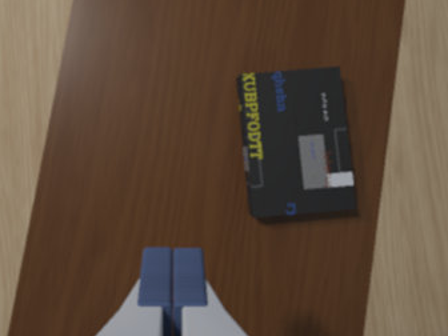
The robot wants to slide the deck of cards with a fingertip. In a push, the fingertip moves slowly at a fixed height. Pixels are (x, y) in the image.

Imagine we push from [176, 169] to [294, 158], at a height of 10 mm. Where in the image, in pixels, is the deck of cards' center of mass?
[293, 141]

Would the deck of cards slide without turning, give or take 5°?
No.
